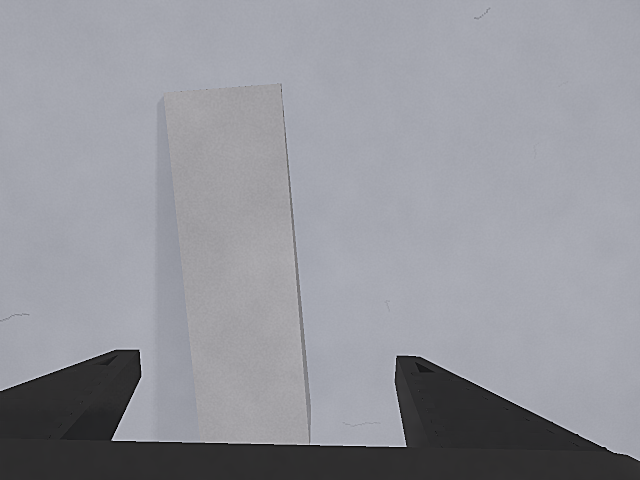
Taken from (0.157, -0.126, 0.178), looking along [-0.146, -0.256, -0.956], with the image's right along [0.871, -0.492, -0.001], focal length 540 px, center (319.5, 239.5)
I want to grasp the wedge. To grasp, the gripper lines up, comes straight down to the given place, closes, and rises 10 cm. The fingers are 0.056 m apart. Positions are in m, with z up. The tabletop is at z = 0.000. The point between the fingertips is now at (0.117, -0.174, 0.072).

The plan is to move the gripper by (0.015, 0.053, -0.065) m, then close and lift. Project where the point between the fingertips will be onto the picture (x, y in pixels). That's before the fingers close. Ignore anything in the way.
(241, 101)

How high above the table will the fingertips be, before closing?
0.007 m

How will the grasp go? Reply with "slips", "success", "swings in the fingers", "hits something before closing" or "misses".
misses
